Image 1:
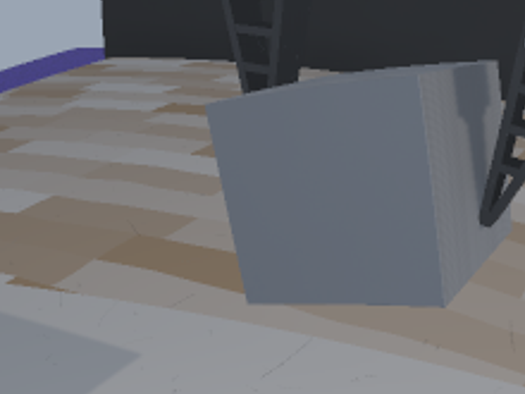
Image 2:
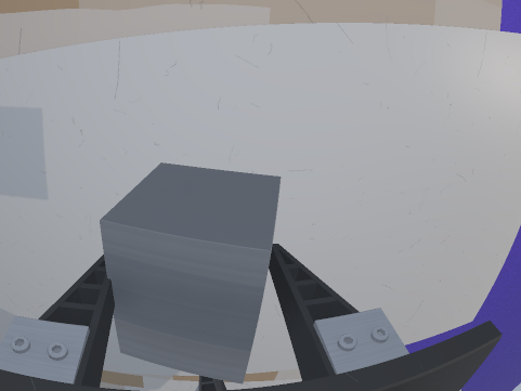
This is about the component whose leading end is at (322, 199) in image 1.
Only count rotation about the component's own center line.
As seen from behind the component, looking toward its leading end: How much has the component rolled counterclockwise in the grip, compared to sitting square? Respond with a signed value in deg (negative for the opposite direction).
-19
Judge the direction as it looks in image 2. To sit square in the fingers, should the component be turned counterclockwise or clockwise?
counterclockwise
